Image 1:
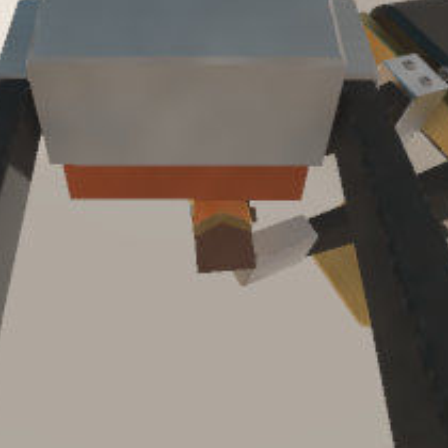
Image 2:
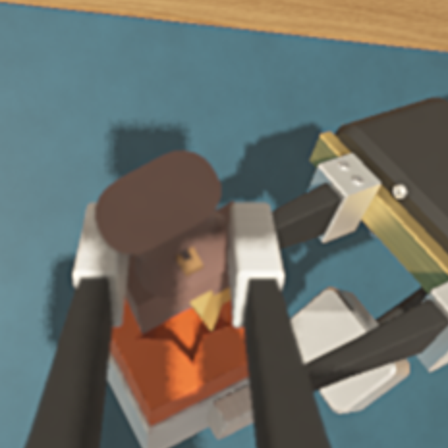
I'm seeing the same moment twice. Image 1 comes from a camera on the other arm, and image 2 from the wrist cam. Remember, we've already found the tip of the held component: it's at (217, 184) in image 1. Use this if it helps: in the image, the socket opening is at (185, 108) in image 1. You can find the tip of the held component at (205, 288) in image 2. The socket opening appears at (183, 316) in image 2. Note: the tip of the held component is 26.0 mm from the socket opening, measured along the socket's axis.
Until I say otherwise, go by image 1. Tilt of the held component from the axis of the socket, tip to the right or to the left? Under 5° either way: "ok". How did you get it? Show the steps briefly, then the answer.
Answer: Tip at (217, 184)
30 mm back along its center line: (220, 213)
If it were straight, that would be at (213, 250)
The difference has a component of 6.8 px to the right
At about 3.92 px/mm, that's 6.8 / 3.92 = 1.7 mm
Its rear end leans asin(1.7 / 30) = 3° that way, so its tip points to the left
So: ok
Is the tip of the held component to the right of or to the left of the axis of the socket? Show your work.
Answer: Tip at (217, 184), socket at (185, 108)
Gap along the axis ≈ 26.0 mm
Pushed straight in, it lands at (222, 110)
Its miss has a component of 36.9 px to the right
Scale that way ≈ 5.19 px/mm
Offset = 36.9 / 5.19 = 7.1 mm
So: Right
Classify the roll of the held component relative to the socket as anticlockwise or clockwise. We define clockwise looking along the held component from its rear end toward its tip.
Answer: Clockwise
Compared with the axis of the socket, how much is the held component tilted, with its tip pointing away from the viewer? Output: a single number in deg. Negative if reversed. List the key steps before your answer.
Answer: Tip at (217, 184)
30 mm back along its center line: (220, 213)
If it were straight, that would be at (213, 250)
The difference has a component of 34.7 px away from the viewer
At about 3.54 px/mm, that's 34.7 / 3.54 = 9.8 mm
Its rear end leans asin(9.8 / 30) = 19° that way, so its tip points toward the viewer
So: -19
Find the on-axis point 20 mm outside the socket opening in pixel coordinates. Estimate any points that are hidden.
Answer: (185, 167)
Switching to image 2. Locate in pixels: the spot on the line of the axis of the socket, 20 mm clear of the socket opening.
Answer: (187, 279)
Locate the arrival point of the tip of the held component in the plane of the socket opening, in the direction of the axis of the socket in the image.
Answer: (197, 336)
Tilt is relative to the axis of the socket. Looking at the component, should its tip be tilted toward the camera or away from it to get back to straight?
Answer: toward
